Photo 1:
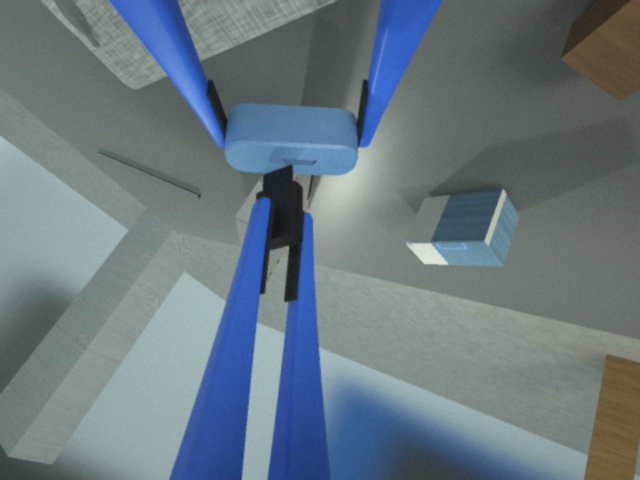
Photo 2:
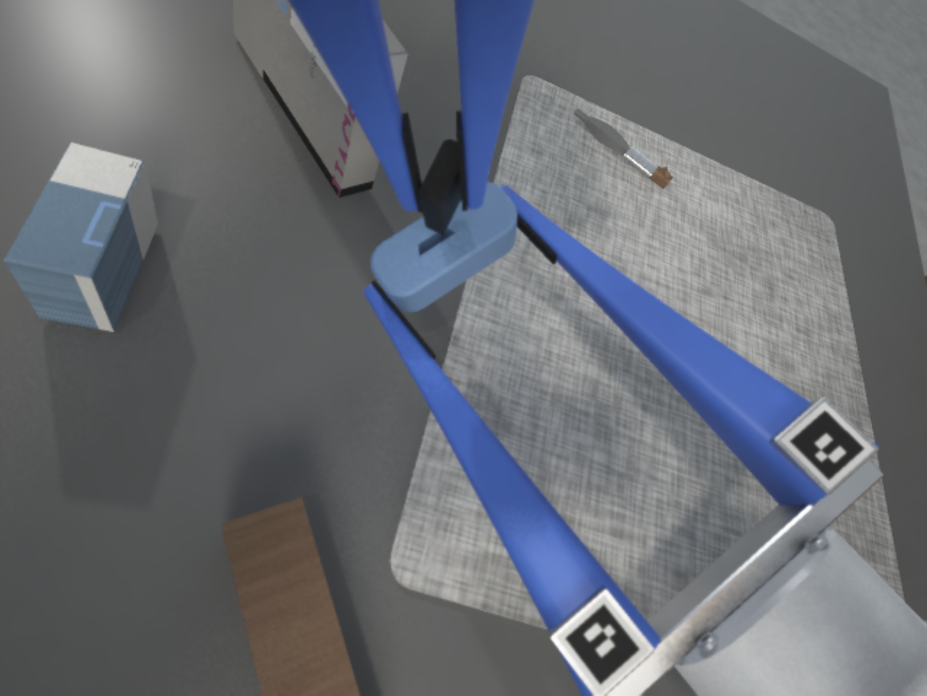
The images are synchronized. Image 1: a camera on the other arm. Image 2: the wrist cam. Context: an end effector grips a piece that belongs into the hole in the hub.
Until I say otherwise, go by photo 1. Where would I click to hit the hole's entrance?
(299, 162)

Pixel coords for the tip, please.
(280, 171)

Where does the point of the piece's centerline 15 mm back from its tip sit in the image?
(278, 206)

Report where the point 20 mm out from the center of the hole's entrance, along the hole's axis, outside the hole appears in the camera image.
(298, 214)

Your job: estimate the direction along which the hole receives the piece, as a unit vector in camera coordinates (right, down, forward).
[0.00, -0.93, 0.36]

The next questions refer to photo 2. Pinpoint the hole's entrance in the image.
(434, 240)

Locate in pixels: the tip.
(446, 215)

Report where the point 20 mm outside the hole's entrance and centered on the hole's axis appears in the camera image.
(425, 207)

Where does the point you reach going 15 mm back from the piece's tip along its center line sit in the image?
(445, 195)

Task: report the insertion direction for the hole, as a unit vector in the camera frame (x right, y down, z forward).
[0.07, 0.24, 0.97]

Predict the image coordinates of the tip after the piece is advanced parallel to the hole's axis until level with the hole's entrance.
(447, 218)

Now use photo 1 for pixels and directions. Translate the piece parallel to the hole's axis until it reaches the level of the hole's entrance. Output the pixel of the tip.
(280, 167)

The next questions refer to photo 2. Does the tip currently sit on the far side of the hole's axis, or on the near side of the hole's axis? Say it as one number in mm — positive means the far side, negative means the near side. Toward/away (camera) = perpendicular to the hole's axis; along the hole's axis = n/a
5.6

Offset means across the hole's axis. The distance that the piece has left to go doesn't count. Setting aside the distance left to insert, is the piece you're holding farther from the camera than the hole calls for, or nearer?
Farther

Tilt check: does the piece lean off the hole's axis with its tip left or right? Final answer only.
left

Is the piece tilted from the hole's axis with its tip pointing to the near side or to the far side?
far side

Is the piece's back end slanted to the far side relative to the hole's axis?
no

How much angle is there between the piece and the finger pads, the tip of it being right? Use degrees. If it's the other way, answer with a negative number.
-2

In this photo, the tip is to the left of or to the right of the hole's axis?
right

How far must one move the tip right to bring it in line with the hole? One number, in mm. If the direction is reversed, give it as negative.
-5.2

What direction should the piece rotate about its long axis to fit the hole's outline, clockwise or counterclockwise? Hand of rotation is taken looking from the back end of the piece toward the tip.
clockwise

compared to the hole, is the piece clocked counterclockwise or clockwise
counterclockwise
